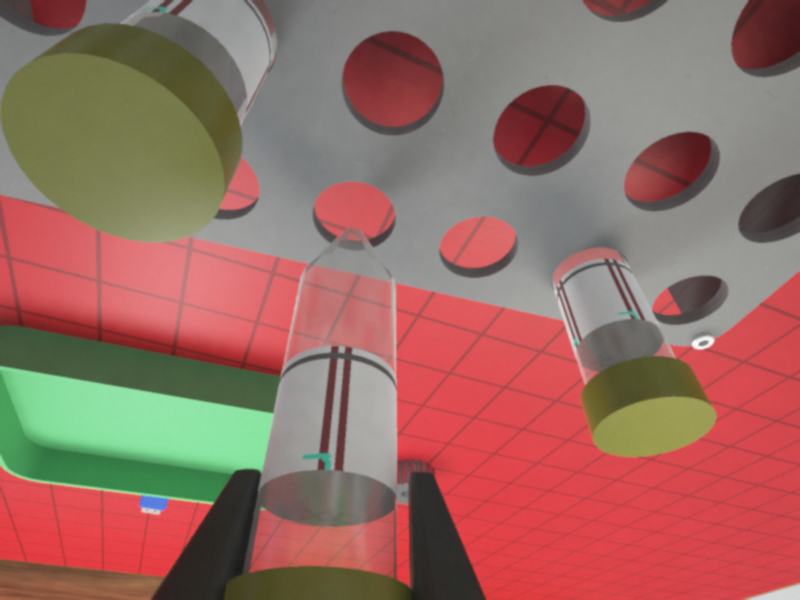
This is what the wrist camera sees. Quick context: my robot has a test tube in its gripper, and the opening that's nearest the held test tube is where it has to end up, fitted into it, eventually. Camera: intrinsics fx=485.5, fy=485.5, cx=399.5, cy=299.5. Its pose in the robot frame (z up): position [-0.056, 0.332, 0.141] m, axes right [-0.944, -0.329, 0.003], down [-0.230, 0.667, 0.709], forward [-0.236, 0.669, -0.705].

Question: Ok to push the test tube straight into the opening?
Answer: Yes. It's lined up and straight, so push it straight in.

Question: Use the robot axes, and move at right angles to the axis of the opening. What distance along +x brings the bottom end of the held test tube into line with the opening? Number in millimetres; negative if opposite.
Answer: 0.1

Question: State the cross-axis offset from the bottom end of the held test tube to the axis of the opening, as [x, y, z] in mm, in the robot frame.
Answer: [0.1, 0.0, 0.0]

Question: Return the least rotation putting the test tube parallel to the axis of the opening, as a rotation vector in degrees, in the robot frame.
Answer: [0, 0, 0]

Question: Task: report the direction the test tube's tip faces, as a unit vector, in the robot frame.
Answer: [0.01, 0.00, -1.00]

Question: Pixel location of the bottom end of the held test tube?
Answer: (352, 235)

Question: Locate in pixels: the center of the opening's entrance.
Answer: (354, 218)

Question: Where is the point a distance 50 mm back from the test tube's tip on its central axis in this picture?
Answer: (336, 415)

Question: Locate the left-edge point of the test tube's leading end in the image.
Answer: (342, 234)

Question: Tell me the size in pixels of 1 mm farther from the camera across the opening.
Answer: 3.2

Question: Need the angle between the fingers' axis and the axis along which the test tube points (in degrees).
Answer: 1.4°

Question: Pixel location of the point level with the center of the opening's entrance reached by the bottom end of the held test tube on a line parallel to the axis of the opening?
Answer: (354, 218)
